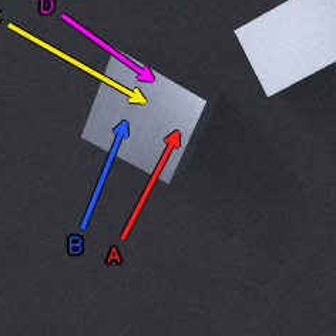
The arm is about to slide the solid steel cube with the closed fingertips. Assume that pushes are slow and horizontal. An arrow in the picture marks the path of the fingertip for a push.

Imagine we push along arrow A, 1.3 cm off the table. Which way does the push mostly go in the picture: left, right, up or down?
up

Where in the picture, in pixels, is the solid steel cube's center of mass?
(155, 112)

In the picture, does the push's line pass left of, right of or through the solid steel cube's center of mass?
Right of it

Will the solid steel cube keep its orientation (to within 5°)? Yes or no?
No
